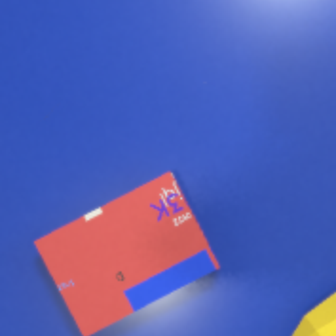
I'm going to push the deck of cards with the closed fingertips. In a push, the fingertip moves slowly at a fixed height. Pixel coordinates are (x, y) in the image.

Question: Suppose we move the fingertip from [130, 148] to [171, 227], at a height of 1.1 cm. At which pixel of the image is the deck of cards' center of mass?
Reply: [129, 253]

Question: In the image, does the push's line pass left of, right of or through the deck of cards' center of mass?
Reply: Right of it

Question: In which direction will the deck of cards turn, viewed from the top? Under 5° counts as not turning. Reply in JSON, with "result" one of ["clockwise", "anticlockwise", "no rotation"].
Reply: {"result": "clockwise"}
